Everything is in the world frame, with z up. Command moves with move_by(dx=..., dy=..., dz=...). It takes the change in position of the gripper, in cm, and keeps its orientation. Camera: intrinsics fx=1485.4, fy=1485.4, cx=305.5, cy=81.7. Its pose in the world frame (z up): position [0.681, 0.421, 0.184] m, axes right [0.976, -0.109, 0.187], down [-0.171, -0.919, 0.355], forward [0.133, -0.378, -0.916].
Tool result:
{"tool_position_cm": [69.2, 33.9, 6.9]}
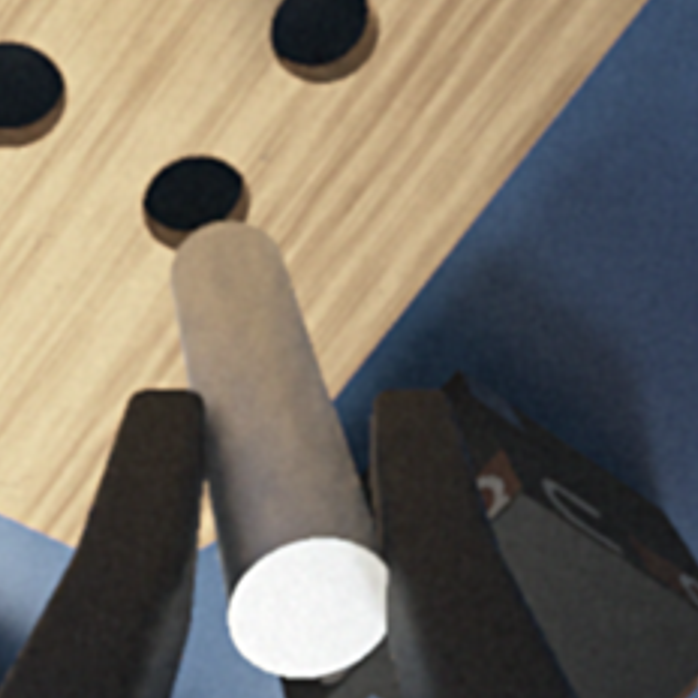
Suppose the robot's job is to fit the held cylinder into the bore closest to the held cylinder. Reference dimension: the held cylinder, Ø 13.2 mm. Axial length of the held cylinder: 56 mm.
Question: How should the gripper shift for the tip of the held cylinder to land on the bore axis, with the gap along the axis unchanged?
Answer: move_by(dx=-0.1, dy=0.0, dz=0.0)

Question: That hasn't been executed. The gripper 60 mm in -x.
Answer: move_by(dx=-6.0, dy=0.0, dz=0.0)
